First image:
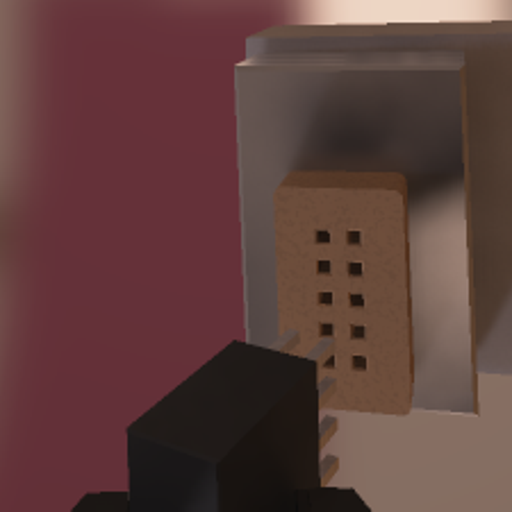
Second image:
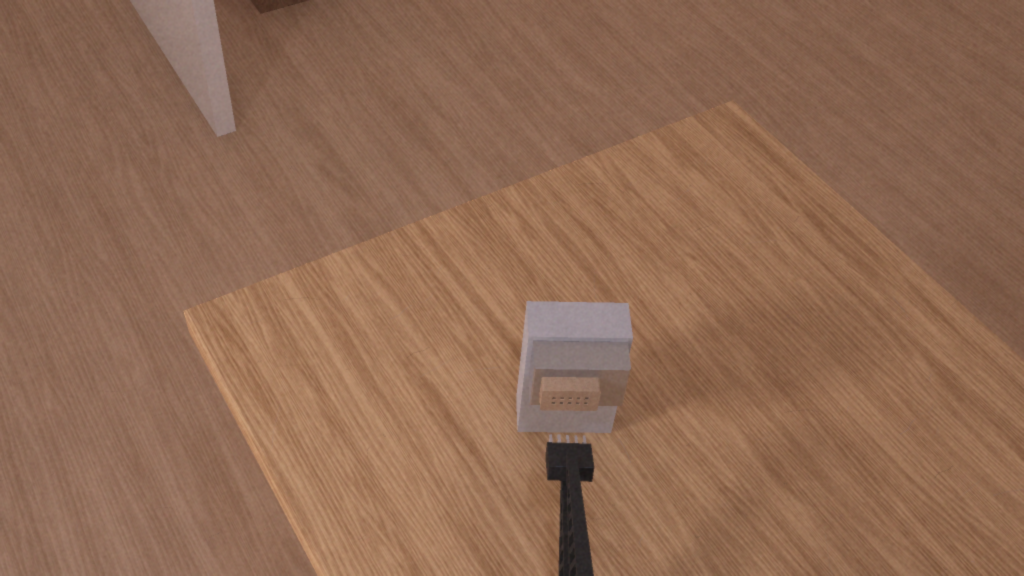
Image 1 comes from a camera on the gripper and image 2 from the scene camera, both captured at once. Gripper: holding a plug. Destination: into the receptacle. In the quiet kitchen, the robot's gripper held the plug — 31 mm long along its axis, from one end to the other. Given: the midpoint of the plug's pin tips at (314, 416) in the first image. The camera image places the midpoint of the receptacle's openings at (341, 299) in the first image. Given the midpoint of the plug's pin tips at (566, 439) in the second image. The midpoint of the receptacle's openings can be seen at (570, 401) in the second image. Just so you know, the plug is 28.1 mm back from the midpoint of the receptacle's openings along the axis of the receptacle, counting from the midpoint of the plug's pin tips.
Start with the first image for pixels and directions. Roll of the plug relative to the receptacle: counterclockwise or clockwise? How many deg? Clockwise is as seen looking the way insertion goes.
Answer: Clockwise, 1°

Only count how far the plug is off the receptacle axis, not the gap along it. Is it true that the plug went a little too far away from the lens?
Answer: Yes

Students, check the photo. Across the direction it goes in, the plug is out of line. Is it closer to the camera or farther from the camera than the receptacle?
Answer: Farther

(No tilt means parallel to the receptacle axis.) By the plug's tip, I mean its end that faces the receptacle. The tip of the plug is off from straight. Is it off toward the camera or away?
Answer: toward

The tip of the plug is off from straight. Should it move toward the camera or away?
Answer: away

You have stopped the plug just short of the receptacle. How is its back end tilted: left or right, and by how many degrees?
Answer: Left, 16°
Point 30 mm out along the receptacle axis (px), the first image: (311, 395)
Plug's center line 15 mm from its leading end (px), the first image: (256, 483)
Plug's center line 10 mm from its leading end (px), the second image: (568, 450)
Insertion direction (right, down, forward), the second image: [-0.03, -0.75, 0.66]
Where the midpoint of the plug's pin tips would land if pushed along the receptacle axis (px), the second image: (564, 400)
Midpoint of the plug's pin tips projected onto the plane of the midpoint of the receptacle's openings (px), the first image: (341, 323)
